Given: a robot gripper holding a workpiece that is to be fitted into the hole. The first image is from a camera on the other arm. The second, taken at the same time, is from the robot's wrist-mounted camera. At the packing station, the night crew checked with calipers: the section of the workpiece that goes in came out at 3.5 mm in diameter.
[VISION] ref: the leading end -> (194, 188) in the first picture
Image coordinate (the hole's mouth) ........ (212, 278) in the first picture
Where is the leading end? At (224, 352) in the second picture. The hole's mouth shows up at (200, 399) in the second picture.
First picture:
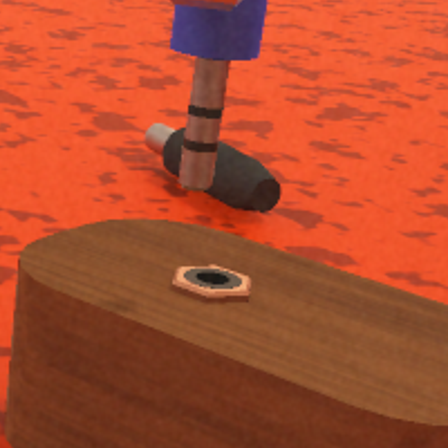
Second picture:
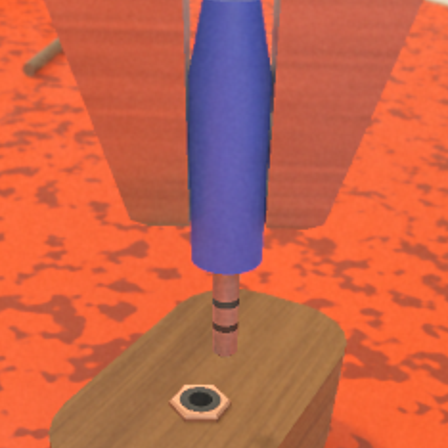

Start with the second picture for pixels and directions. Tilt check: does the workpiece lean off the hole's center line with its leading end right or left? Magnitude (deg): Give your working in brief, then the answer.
Leading end at (224, 352)
30 mm back along its center line: (229, 120)
If it were straight, that would be at (240, 120)
The difference has a component of 10.9 px left
At about 9.07 px/mm, that's 10.9 / 9.07 = 1.2 mm
Its back end leans asin(1.2 / 30) = 2° that way, so its leading end points right
=> Right, 2°

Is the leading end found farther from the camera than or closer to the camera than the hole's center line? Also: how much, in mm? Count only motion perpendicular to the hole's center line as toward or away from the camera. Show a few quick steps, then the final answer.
The second picture: leading end at (224, 352), hole at (200, 399)
The first picture: leading end at (194, 188), hole at (212, 278)
Let g be the gap along the axis, d the offset away from the second picture's camera, and s the offset to the right in the second picture
s ≈ 3.2 mm
In the second picture it looks 6.7 mm out along the axis: 0.8 g + 0.6 d - 0.01 s = 6.7
In the first picture it looks -3.3 mm across the axis (right is positive): 0.99 d - 0.11 s = -3.3
Solving: g = 10.6 mm, d = -3.0 mm
=> Closer, 3.0 mm

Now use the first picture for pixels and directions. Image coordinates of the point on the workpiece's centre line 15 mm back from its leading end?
(215, 41)

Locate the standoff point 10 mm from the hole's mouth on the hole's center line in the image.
(226, 189)

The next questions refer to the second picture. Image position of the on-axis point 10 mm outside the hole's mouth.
(202, 343)

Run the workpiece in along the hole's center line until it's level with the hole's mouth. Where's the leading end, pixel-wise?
(220, 412)

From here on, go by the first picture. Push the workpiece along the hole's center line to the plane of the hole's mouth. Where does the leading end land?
(180, 283)

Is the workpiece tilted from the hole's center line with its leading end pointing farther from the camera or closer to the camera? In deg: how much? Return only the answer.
Closer, 2°

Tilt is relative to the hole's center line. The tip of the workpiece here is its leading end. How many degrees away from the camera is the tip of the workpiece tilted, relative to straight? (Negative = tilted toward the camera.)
-2°

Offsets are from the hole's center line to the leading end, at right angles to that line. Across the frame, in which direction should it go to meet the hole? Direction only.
right

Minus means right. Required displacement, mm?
-3.3 mm
